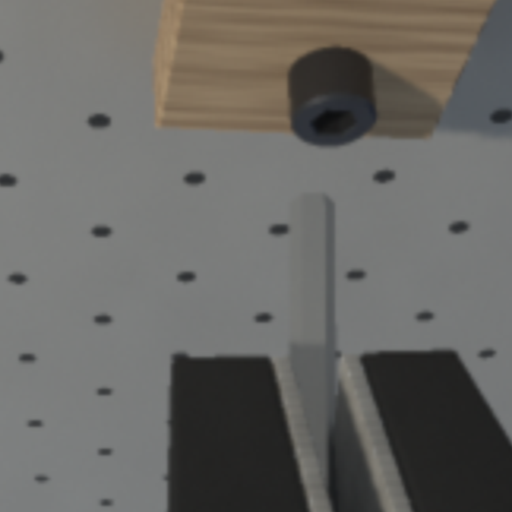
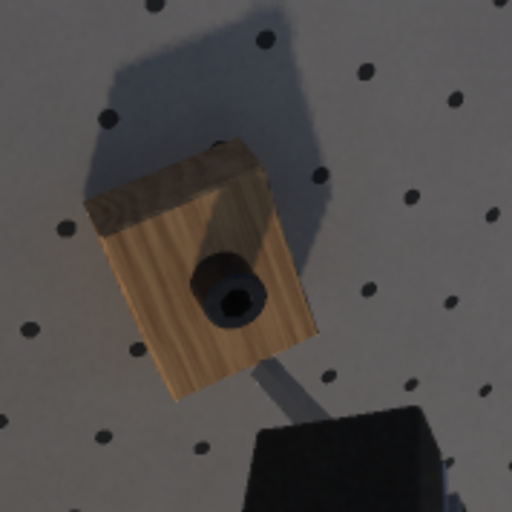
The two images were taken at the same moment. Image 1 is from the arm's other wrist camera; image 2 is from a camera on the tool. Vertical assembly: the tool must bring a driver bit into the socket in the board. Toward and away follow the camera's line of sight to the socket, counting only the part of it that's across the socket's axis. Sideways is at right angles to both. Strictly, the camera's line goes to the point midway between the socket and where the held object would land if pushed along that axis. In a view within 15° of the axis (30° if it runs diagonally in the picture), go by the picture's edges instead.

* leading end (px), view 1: [312, 200]
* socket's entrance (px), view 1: [333, 123]
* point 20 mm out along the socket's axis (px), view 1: [349, 307]
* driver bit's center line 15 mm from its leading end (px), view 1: [312, 352]
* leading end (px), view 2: [264, 369]
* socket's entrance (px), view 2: [237, 303]
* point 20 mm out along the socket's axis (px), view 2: [304, 398]
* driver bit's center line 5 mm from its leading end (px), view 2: [286, 393]
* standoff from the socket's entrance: 9.7 mm
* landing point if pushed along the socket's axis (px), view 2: [234, 325]
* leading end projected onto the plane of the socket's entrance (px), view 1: [305, 114]
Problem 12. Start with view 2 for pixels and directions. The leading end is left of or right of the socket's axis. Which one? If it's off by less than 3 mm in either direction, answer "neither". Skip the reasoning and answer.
neither
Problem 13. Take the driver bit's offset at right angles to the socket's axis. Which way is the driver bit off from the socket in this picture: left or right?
left
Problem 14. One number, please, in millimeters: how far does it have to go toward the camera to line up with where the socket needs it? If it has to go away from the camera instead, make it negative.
+2.7 mm
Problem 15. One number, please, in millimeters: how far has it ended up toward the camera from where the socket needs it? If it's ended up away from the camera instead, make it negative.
-2.7 mm
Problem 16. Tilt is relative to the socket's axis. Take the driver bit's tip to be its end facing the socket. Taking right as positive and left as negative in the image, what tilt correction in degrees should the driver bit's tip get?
5°
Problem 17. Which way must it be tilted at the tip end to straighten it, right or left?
right
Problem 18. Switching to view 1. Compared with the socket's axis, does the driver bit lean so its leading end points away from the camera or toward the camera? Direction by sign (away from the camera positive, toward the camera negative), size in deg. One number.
-5
